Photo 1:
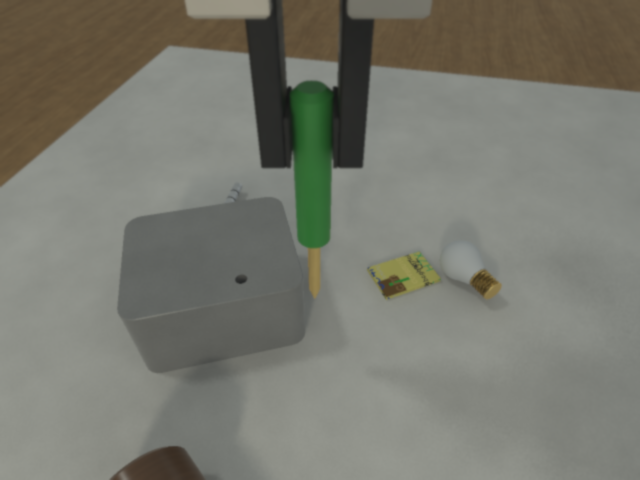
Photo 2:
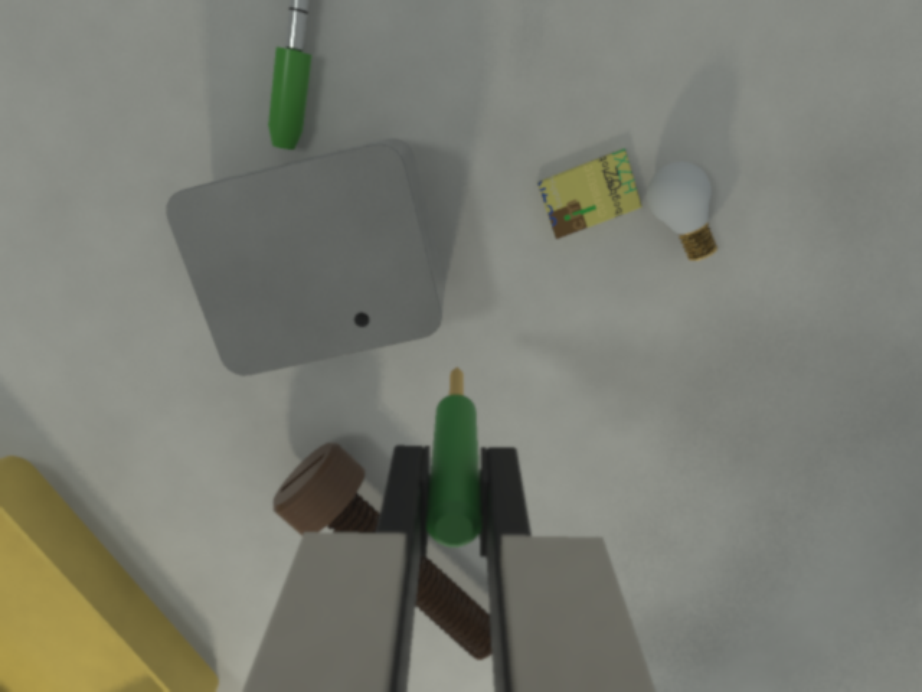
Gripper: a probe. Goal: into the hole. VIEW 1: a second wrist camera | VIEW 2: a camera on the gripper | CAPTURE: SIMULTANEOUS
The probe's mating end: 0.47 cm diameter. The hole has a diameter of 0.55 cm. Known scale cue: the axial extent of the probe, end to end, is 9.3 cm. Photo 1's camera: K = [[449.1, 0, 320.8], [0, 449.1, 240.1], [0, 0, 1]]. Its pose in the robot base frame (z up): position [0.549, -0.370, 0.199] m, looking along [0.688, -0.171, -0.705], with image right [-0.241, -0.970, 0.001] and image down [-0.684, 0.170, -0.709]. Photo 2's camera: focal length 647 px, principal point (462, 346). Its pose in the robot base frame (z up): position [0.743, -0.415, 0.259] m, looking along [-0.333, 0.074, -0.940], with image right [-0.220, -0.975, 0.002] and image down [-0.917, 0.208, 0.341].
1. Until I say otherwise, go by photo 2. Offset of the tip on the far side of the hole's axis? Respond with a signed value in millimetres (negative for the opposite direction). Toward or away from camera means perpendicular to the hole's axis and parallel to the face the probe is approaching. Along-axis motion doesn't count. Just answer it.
8
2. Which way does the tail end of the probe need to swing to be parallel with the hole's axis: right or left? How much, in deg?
0.0 degrees
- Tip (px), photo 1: (314, 298)
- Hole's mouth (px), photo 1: (241, 279)
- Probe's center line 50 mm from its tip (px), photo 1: (313, 206)
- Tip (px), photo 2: (456, 367)
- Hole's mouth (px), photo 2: (361, 319)
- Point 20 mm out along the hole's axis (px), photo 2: (352, 338)
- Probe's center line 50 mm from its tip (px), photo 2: (455, 435)
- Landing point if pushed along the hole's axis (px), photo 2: (457, 361)
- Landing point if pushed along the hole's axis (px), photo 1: (314, 306)
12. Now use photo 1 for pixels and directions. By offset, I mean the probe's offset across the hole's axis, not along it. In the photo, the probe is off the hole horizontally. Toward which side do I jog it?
The left side
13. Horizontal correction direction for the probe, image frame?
left
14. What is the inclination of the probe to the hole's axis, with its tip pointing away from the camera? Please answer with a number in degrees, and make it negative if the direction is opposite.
0.0
